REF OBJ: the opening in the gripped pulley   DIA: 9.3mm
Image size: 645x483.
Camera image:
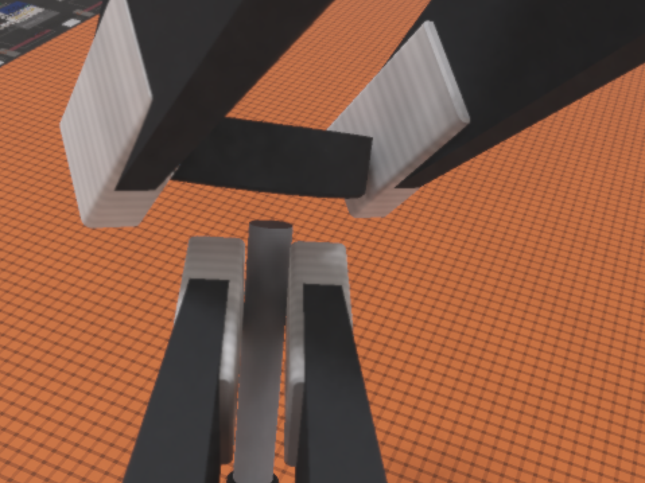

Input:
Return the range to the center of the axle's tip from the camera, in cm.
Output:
14.3 cm
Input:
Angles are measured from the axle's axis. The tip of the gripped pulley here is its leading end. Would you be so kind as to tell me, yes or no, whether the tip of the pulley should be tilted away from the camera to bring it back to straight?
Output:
Yes
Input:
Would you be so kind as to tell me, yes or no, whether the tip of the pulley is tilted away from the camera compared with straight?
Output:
No
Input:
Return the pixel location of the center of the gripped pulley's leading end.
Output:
(246, 182)
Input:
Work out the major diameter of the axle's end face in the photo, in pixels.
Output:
44 px
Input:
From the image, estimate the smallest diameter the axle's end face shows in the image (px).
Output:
9 px
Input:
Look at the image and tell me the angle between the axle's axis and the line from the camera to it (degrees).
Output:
78.8 degrees
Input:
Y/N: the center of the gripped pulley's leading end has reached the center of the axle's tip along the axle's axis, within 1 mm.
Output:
No
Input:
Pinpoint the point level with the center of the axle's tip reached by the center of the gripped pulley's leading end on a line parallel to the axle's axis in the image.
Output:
(244, 219)
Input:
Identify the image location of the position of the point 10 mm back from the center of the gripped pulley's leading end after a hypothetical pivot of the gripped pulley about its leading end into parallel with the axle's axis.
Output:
(250, 127)
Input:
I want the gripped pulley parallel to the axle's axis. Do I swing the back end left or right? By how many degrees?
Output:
Left, 2.2 degrees
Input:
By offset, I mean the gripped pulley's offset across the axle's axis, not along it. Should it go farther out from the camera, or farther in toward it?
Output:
Farther in toward the camera, 2.2 mm.
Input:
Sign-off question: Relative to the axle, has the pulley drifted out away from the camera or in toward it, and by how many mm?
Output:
Out away from the camera, 2.2 mm
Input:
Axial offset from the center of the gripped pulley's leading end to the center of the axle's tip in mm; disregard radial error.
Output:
7.0 mm
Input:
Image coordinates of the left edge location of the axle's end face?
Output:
(249, 222)
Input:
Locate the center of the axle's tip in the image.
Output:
(271, 224)
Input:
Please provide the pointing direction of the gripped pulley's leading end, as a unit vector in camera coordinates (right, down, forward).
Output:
[-0.12, 0.97, 0.22]
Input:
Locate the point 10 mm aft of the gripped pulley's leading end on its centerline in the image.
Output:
(252, 127)
